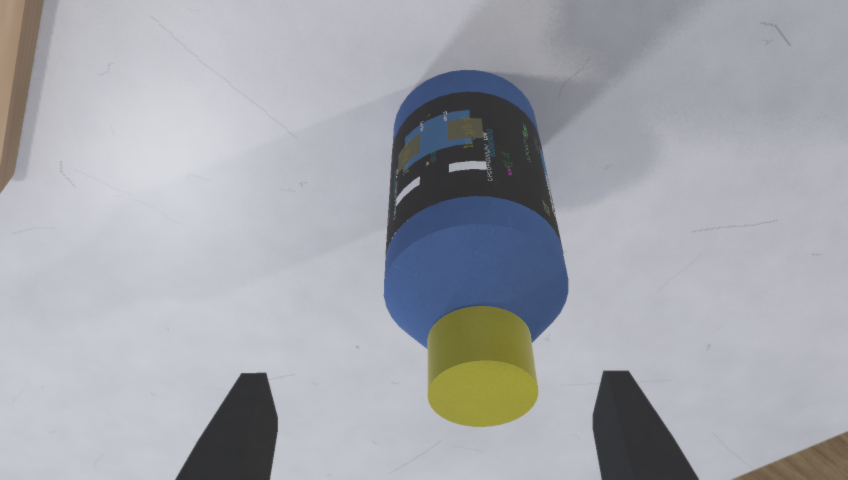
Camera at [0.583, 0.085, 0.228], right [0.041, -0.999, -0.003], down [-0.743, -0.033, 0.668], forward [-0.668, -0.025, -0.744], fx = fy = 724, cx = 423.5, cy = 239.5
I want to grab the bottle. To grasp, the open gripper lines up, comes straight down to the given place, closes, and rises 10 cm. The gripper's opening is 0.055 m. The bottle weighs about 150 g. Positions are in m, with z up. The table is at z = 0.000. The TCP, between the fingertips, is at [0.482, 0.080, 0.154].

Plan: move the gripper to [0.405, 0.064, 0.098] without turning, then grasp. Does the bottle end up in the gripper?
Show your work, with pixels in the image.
Open fingertips: [380, 396] and [564, 395]
Their height above the table: 0.098 m
Way in: clear.
Between the pads: nothing. They close 0.006 m to the side of it.
Answer: No.

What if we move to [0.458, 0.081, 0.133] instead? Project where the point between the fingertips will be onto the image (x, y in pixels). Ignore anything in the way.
[420, 379]

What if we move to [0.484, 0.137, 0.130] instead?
[132, 273]

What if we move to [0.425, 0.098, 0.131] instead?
[346, 451]
